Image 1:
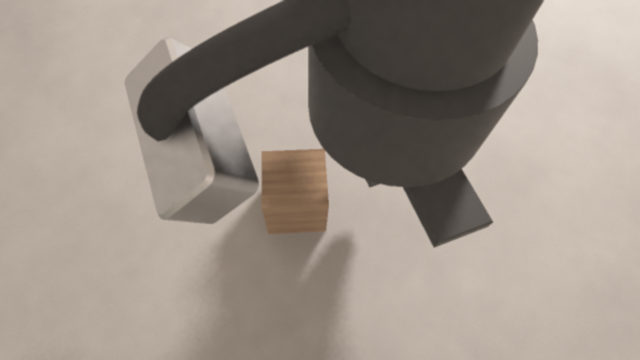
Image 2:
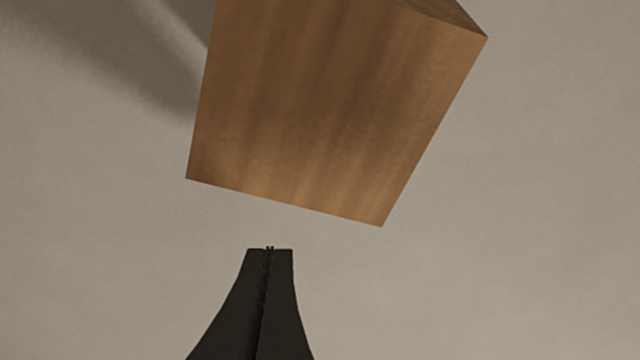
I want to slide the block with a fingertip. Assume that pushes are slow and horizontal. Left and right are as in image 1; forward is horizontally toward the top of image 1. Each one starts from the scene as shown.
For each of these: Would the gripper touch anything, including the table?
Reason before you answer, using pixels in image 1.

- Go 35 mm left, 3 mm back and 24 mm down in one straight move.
Path of the gripper's tip: (374, 178) to (308, 200)
Height above the table: 28 mm to 4 mm
After 19 mm, a finger hits the block at (325, 164).
Answer: Yes

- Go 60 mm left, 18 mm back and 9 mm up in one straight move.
Path of the gripper's tip: (374, 178) to (256, 201)
Height above the table: 28 mm to 37 mm
After 19 mm, a finger hits the block at (326, 172).
Answer: Yes

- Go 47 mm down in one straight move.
Path of the gripper's tip: (374, 178) to (364, 210)
Height above the table: 28 mm to -19 mm
After 28 mm, a finger hits the table at (359, 200).
Answer: Yes
